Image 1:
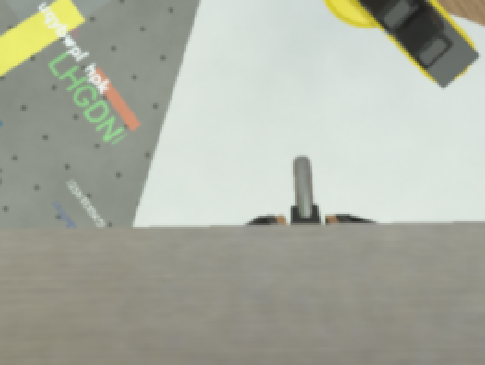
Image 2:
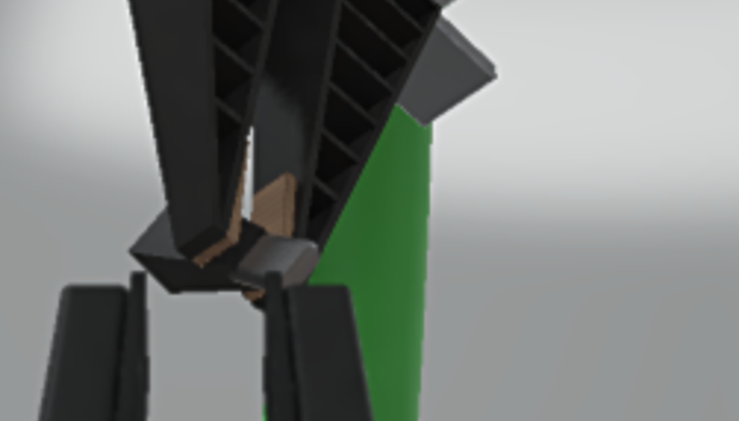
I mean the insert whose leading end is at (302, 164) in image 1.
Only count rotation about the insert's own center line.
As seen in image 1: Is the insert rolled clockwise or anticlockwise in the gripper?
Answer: anticlockwise
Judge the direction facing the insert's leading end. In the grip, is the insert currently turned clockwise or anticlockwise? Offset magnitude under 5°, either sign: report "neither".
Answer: clockwise
